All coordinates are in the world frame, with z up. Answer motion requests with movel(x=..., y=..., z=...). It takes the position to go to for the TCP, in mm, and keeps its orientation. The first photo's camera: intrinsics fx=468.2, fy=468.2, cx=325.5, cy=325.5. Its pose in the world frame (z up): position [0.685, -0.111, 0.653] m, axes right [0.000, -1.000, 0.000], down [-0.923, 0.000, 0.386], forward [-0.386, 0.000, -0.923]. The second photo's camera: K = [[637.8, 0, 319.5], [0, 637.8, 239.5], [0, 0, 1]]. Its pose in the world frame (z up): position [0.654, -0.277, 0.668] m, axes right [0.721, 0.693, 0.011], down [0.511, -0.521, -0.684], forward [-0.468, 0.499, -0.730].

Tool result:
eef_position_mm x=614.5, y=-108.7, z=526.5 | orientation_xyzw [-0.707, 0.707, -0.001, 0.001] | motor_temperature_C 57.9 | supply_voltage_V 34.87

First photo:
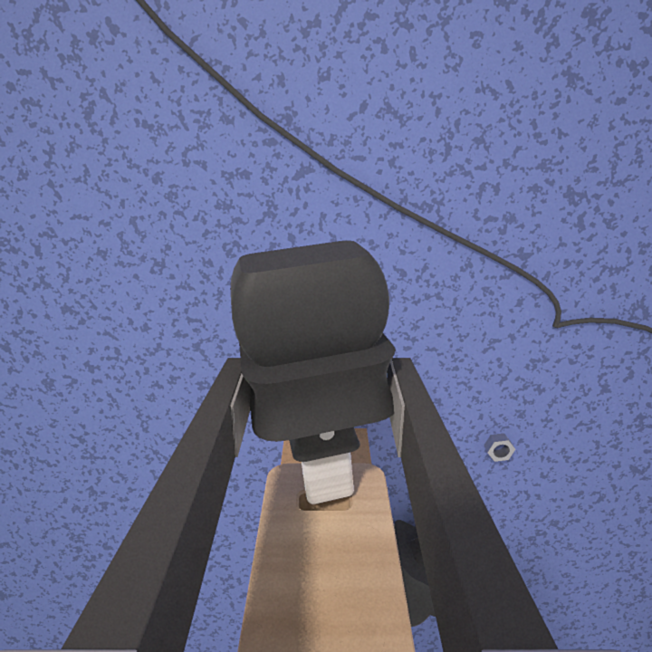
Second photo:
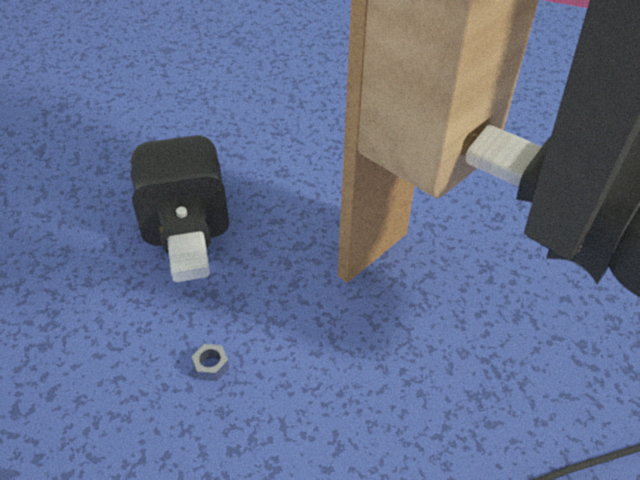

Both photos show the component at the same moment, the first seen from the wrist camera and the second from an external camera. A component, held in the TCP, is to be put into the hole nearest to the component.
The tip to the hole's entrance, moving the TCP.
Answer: movel(x=612.8, y=-106.8, z=527.8)
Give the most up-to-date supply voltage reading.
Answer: 34.87 V
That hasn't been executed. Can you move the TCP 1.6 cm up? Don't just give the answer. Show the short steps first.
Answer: Now at x=614.5, y=-108.7, z=526.5
Move by x=0.0, y=0.0, z=16.0
x: 614.5 + 0.0 = 614.5
y: -108.7 + 0.0 = -108.7
z: 526.5 + 16.0 = 542.5
So: movel(x=614.5, y=-108.7, z=542.5)
